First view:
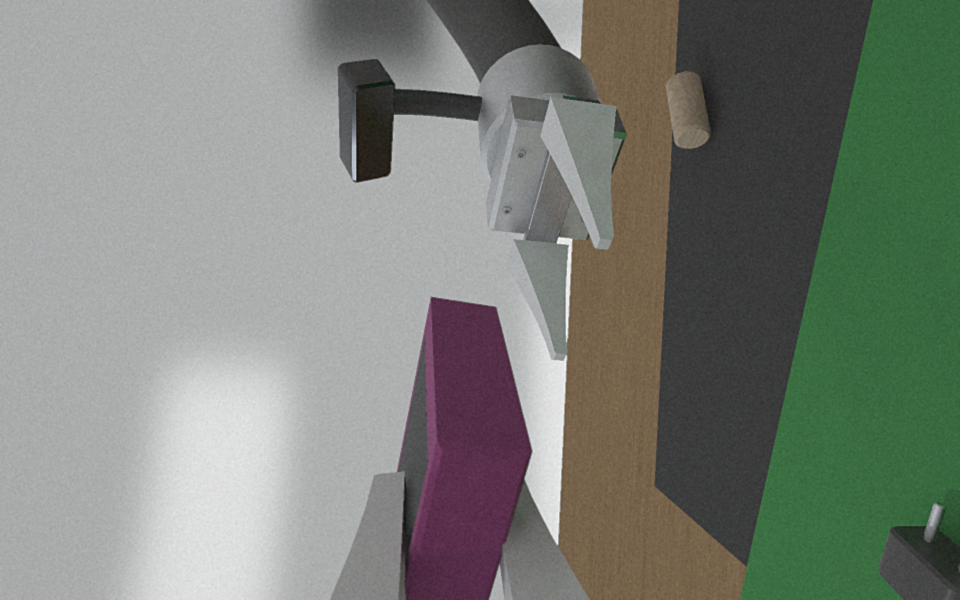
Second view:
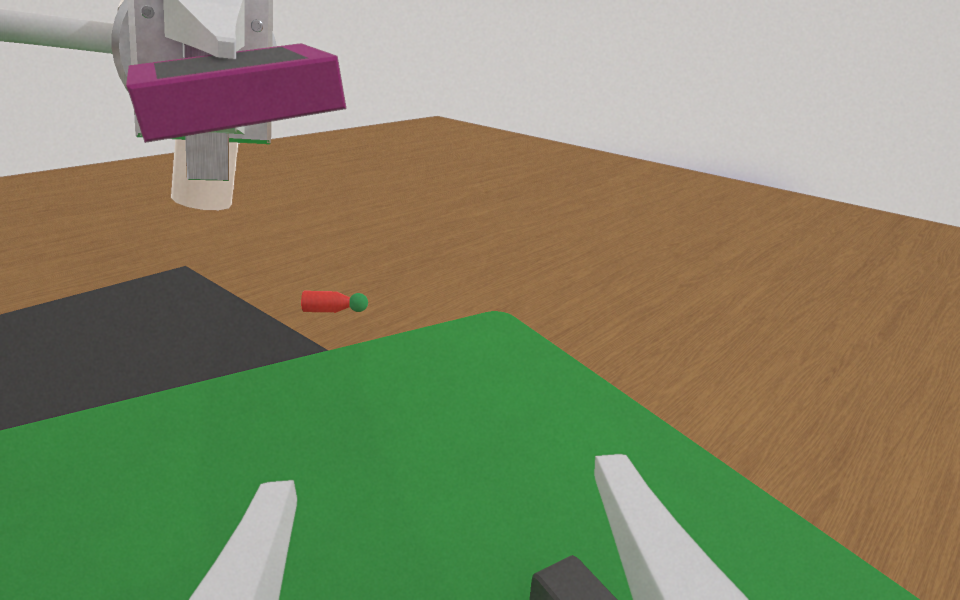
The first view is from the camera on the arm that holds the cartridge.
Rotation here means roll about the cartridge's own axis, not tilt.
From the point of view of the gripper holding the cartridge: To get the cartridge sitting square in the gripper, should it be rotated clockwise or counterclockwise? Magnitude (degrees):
Counterclockwise, 13 degrees

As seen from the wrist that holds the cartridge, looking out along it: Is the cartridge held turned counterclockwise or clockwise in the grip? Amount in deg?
Clockwise, 13 degrees

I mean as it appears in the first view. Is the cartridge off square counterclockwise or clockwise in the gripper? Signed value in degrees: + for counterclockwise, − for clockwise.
-13

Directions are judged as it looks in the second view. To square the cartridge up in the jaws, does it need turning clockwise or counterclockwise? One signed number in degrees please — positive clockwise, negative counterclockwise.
13
